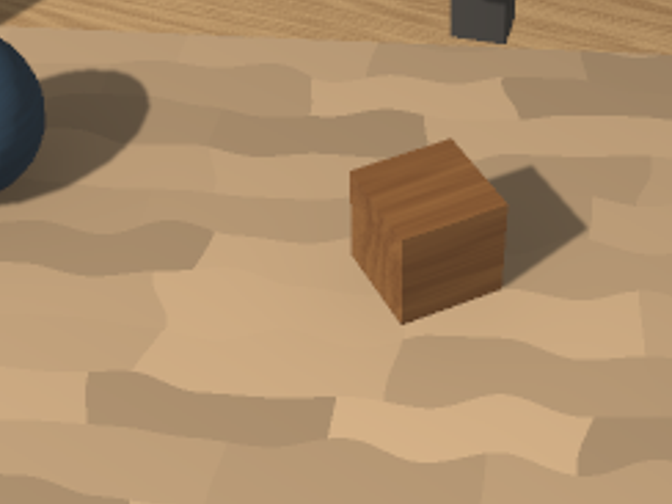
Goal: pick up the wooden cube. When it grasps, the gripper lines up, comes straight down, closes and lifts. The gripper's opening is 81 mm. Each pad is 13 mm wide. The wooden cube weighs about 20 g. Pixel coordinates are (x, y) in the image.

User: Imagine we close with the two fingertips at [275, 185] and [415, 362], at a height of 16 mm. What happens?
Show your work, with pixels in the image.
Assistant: Way in: clear.
Between the pads: nothing. They close 5 mm to the side of it.
Answer: The fingers miss it, and close on air.
